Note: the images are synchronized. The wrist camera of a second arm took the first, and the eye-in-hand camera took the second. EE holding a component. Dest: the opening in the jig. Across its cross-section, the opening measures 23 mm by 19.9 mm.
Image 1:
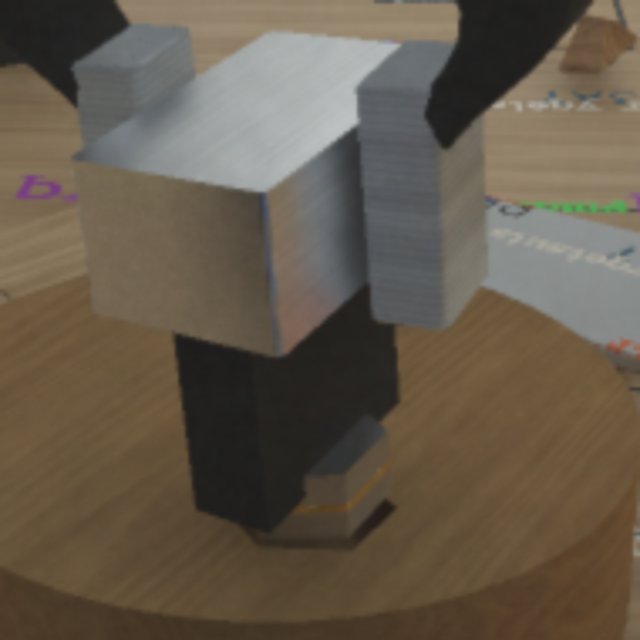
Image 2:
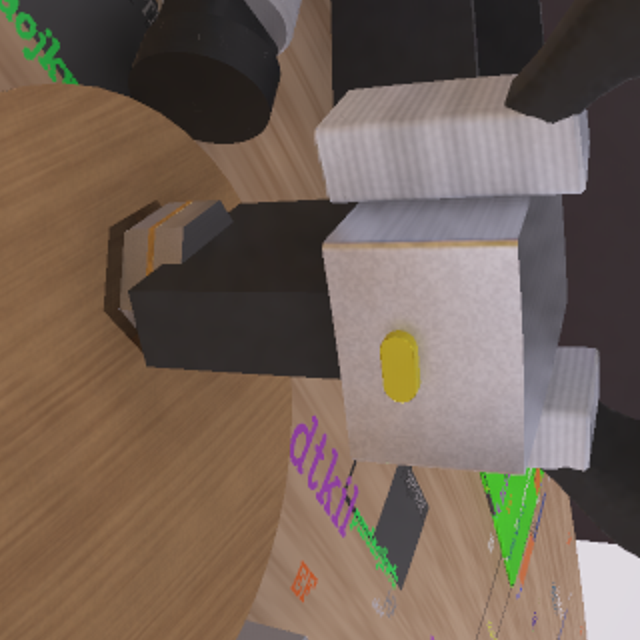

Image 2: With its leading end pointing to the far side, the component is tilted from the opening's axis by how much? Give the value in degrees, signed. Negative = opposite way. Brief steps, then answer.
If it were straight, the component would be seen about 52° from end-on
It's seen about 57° from end-on
Its back end leans 57 - 52 = 5° to the far side, so its leading end points to the near side
=> -5
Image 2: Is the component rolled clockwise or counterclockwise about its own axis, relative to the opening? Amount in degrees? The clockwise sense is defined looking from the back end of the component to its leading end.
0°
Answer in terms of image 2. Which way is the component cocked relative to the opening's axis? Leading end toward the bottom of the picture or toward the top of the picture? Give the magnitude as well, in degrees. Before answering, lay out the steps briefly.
Leading end at (157, 277)
50 mm back along its center line: (508, 277)
If it were straight, that would be at (501, 275)
The difference has a component of 1.7 px toward the bottom of the picture
At about 8.74 px/mm, that's 1.7 / 8.74 = 0.2 mm
Its back end leans asin(0.2 / 50) = 0° that way
=> 0°
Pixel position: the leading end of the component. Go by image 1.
(305, 497)
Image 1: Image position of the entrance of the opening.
(306, 505)
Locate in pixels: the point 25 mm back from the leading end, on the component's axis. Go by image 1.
(289, 328)
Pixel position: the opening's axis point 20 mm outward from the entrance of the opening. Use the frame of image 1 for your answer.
(305, 367)
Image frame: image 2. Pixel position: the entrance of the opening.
(151, 277)
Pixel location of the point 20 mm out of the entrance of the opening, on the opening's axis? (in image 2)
(270, 276)
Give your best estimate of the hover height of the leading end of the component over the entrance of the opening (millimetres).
1.1
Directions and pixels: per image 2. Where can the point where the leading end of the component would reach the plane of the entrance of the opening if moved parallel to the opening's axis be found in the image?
(151, 277)
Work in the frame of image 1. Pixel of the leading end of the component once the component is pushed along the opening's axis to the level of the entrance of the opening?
(305, 505)
